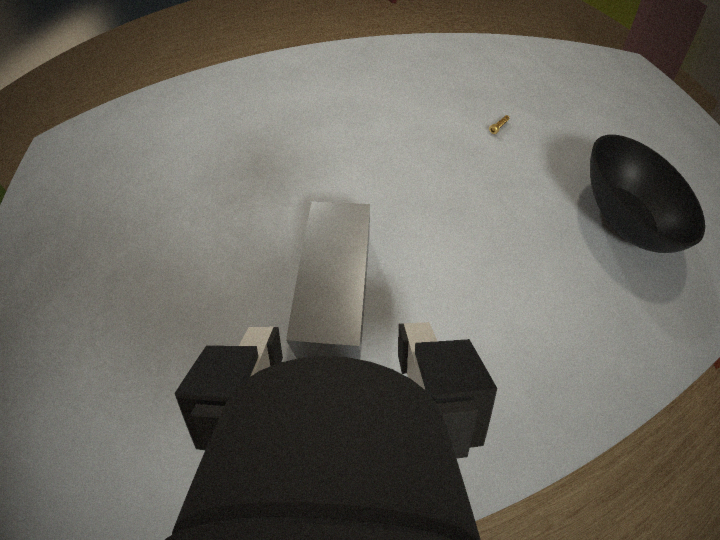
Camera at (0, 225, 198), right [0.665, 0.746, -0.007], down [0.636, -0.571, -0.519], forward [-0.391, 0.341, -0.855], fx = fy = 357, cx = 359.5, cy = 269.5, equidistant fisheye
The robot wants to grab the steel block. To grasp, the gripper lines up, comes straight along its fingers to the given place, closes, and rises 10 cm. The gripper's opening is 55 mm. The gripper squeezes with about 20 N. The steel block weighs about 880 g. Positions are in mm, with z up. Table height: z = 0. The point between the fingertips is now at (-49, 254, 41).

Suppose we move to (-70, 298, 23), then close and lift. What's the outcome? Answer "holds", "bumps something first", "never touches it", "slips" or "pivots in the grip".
bumps something first

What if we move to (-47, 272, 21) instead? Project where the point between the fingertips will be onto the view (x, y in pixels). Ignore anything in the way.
(369, 335)

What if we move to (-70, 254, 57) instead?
(306, 296)

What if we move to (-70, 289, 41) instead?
(363, 269)
